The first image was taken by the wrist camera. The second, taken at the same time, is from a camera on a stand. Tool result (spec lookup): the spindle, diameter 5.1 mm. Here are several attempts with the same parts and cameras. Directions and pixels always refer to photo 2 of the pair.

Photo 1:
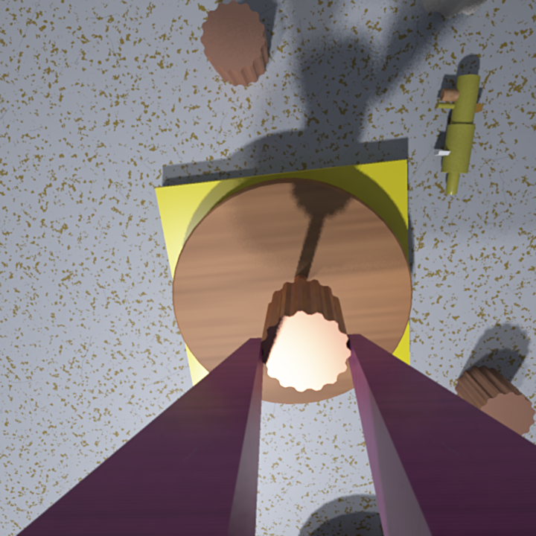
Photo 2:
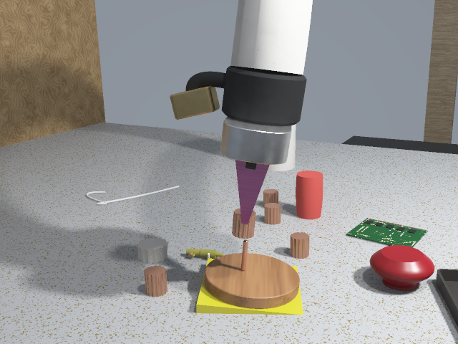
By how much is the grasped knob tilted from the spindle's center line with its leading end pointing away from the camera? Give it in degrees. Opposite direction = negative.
2
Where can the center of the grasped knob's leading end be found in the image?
(242, 234)

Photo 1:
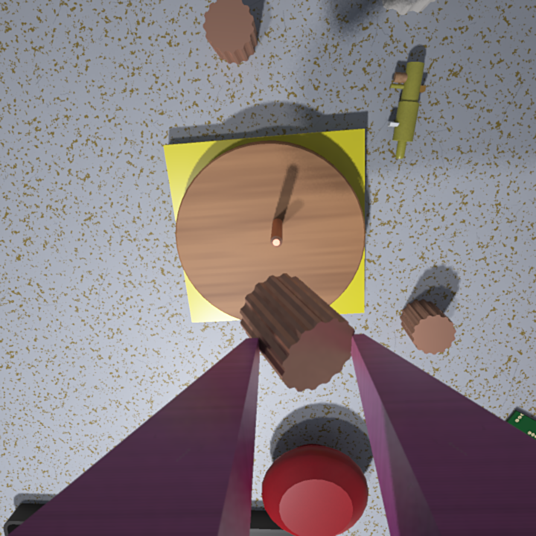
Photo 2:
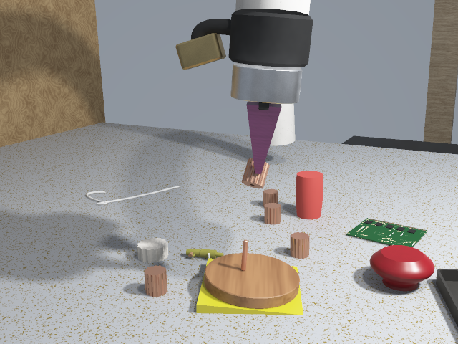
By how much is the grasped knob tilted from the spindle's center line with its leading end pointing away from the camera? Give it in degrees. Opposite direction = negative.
-30
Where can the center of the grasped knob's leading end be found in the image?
(252, 185)

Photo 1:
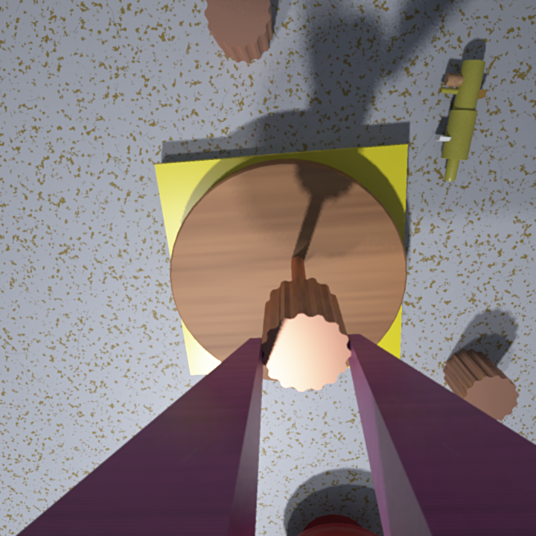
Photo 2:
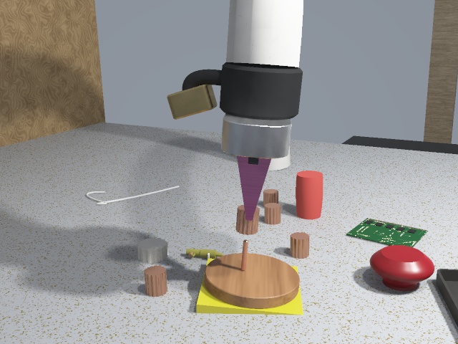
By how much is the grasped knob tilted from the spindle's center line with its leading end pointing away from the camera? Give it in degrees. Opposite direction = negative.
0
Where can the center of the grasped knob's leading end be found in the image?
(246, 230)

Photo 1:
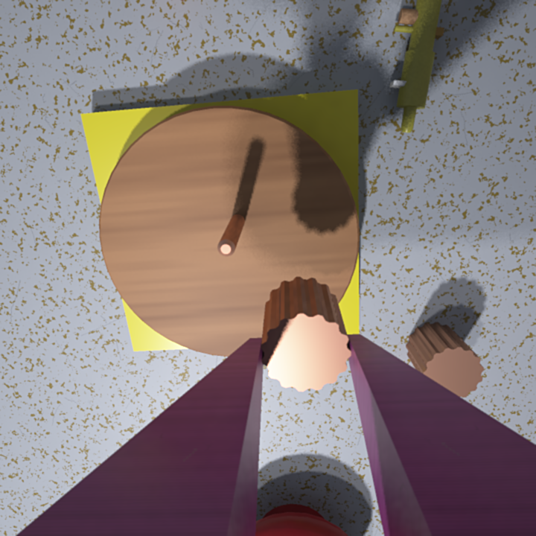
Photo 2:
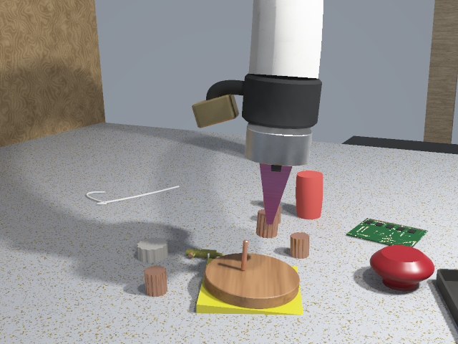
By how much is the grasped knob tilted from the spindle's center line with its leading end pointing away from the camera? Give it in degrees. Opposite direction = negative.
0
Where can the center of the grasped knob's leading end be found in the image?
(266, 234)
